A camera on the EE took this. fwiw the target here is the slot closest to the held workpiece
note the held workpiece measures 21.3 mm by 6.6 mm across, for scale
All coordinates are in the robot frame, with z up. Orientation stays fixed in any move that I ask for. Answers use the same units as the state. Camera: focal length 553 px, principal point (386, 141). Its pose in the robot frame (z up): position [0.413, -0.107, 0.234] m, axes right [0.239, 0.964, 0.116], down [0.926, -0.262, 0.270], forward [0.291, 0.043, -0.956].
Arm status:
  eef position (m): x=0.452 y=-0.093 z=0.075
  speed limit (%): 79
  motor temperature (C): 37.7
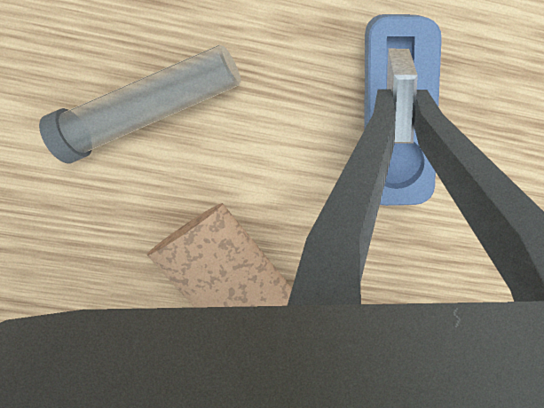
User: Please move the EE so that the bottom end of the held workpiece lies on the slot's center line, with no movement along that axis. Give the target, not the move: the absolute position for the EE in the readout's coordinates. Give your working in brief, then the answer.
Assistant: Now at x=0.452 y=-0.093 z=0.075
Move by x=0.004 y=0.005 z=0.000
x: 0.452 + 0.004 = 0.456
y: -0.093 + 0.005 = -0.088
z: 0.075 + 0.000 = 0.075
Answer: x=0.456 y=-0.088 z=0.075
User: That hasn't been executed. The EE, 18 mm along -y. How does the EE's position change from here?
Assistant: x=0.000 y=-0.018 z=0.000
